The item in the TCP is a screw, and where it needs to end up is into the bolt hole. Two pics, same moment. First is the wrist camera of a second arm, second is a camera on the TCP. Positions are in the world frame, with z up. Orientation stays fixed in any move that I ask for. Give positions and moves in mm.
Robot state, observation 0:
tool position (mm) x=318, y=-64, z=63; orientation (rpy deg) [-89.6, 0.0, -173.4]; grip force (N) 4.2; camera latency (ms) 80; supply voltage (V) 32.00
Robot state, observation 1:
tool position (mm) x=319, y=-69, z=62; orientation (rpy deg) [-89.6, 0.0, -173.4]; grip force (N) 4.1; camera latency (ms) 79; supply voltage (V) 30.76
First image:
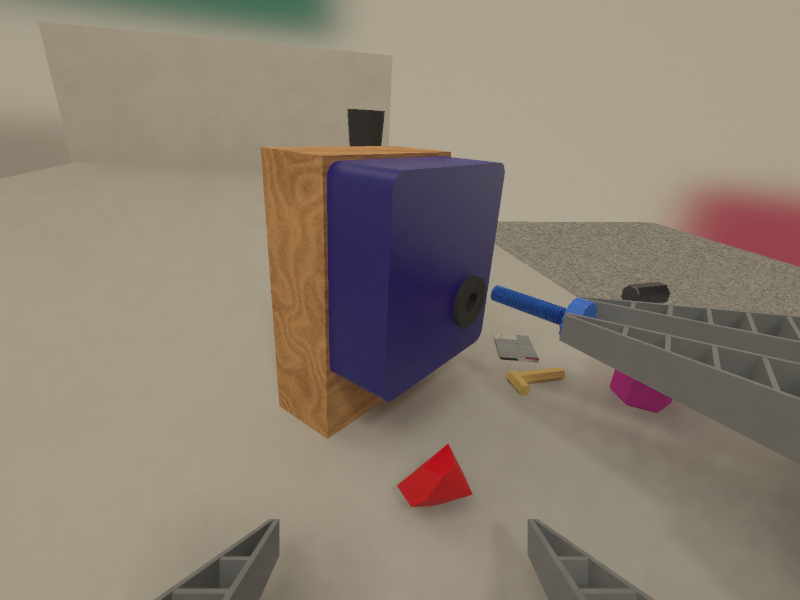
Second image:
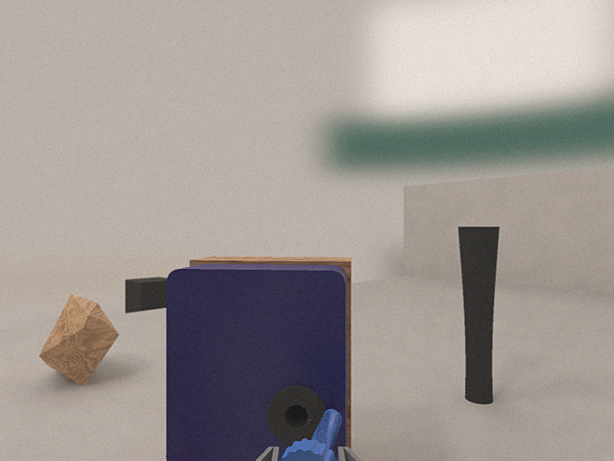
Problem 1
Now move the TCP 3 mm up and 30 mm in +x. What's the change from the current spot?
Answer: x=30, y=0, z=3
